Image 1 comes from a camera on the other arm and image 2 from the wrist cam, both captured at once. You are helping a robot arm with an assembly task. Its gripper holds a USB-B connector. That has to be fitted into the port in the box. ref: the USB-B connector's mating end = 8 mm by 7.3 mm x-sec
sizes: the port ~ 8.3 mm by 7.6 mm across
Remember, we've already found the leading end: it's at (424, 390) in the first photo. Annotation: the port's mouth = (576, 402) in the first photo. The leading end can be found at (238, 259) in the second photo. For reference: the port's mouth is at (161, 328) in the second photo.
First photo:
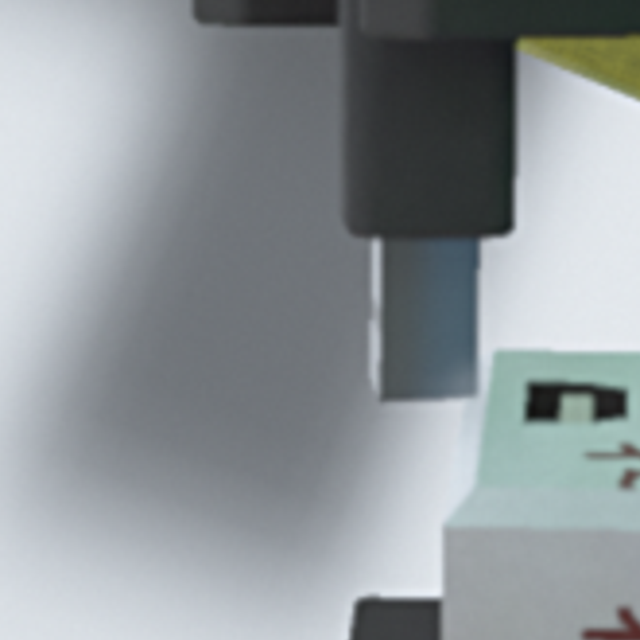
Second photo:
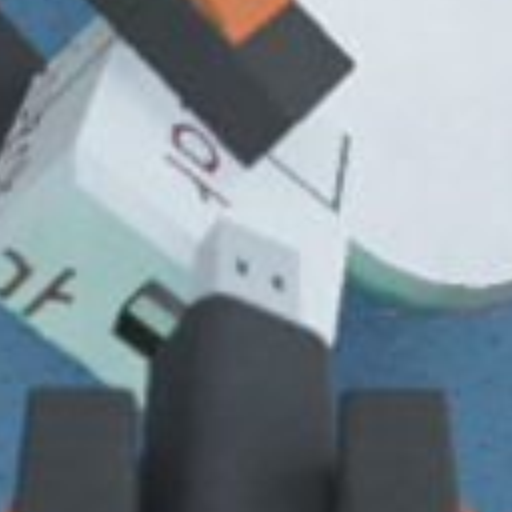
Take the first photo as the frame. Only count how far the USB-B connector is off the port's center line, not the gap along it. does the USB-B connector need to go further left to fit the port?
no
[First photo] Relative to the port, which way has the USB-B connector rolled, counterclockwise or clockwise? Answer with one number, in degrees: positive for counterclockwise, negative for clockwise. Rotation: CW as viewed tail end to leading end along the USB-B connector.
10
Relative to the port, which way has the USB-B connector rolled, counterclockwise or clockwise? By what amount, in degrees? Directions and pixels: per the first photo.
Counterclockwise, 10°
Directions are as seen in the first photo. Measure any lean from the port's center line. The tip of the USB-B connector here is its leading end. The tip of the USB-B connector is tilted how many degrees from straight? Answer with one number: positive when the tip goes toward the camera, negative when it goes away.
+9°
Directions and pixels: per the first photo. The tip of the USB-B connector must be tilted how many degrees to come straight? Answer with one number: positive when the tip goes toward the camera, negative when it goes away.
-9°
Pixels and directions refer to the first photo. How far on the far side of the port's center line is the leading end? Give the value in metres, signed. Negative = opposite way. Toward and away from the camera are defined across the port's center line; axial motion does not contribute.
0.0003
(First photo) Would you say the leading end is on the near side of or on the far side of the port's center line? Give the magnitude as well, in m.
Far side, 0.0003 m
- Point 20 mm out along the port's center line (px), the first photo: (581, 137)
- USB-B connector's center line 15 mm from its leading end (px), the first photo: (426, 187)
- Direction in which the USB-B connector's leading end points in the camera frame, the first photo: [-0.02, 0.99, 0.13]
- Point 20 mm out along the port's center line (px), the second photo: (120, 477)
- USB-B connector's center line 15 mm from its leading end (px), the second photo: (237, 381)
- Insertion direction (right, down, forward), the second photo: [0.12, -0.45, 0.89]
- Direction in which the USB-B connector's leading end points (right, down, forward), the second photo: [-0.01, -0.54, 0.84]
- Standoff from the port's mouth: 0.0007 m
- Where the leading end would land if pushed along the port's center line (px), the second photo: (239, 254)
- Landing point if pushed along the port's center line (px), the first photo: (424, 400)
